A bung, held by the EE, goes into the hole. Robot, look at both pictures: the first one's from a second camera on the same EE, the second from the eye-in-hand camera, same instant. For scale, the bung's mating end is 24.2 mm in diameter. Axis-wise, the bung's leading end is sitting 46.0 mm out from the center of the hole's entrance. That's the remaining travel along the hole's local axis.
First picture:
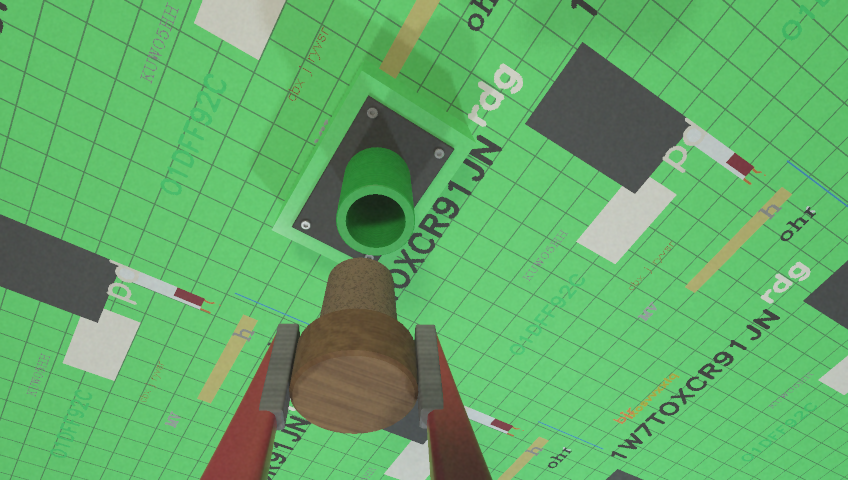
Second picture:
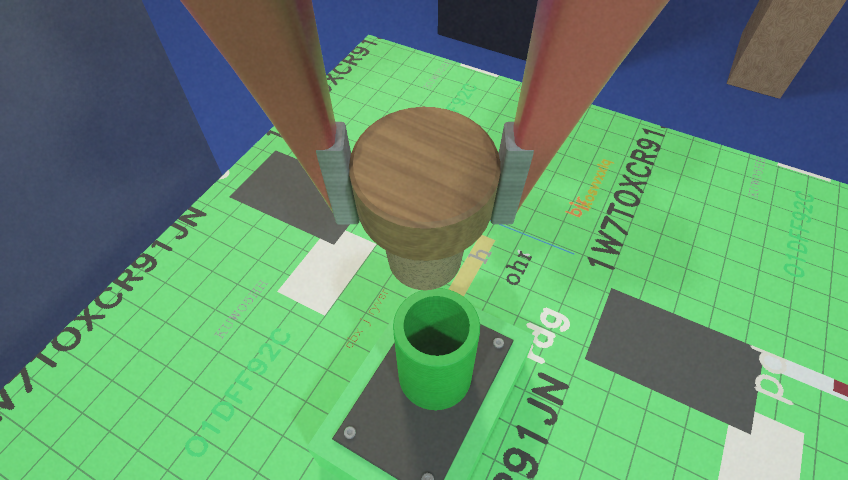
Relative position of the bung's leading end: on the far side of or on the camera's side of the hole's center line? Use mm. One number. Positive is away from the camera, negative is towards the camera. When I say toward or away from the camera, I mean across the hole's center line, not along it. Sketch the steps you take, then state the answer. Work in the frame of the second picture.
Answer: The second picture: tip at (424, 256), hole at (436, 324)
The first picture: tip at (360, 283), hole at (375, 221)
Let g be the gap along the axis, d the offset away from the second picture's camera, and s the offset to the right in the second picture
s ≈ -4.2 mm
In the second picture it looks 20.1 mm out along the axis: 0.46 g + 0.89 d + 0.02 s = 20.1
In the first picture it looks 21.0 mm out along the axis: 0.44 g - 0.9 d = 21.0
Solving: g = 45.7 mm, d = -1.0 mm
Final answer: -1.0
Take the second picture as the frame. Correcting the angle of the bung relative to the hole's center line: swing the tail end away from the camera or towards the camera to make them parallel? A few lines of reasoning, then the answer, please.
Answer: Tip at (424, 256)
30 mm back along its center line: (424, 201)
If it were straight, that would be at (424, 189)
The difference has a component of 11.2 px towards the camera
At about 3.01 px/mm, that's 11.2 / 3.01 = 3.7 mm
Its tail end leans asin(3.7 / 30) = 7° that way, so its tip points away from the camera
Final answer: Away
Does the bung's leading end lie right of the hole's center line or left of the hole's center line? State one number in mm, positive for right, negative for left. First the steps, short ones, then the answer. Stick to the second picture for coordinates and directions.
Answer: Tip at (424, 256), hole at (436, 324)
Gap along the axis ≈ 46.0 mm
Pushed straight in, it lands at (425, 326)
Its miss has a component of 11.2 px left
Scale that way ≈ 2.69 px/mm
Offset = 11.2 / 2.69 = 4.2 mm
Final answer: -4.2
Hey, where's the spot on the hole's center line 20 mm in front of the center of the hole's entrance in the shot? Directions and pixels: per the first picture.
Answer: (374, 244)
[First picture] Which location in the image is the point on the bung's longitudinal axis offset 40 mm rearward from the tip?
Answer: (355, 378)
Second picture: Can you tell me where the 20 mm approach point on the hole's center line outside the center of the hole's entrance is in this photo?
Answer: (437, 297)
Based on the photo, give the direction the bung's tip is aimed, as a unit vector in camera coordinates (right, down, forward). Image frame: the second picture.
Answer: [0.00, 0.48, 0.88]
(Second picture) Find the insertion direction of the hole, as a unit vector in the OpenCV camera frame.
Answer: [0.00, 0.59, 0.81]
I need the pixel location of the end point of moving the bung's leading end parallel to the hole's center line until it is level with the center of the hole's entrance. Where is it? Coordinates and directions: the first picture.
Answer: (365, 223)
